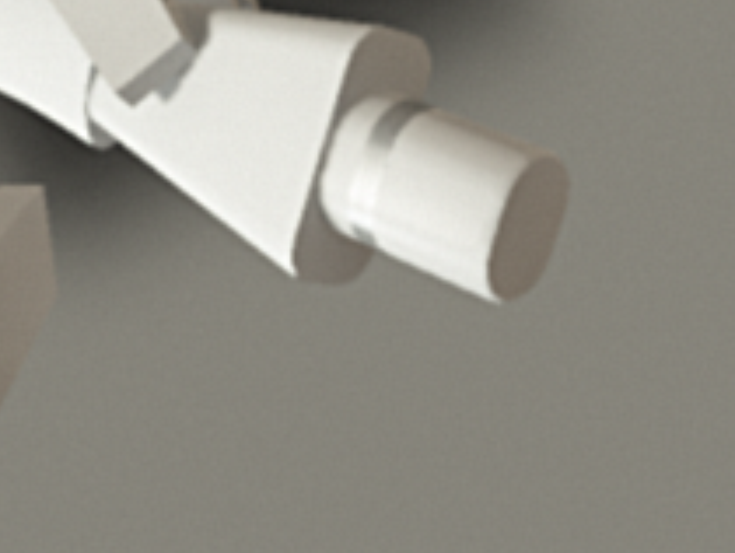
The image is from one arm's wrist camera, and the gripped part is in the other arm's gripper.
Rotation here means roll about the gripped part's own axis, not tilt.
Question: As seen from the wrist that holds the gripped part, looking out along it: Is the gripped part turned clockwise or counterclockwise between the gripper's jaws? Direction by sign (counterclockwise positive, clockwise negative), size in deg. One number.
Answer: -21
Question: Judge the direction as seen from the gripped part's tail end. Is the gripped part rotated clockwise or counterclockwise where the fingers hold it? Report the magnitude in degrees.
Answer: 21° clockwise
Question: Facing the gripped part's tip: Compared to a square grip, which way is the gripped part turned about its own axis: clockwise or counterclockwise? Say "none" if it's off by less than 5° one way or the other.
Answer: Counterclockwise
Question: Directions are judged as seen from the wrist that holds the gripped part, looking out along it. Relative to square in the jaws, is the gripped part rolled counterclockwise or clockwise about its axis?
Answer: Clockwise
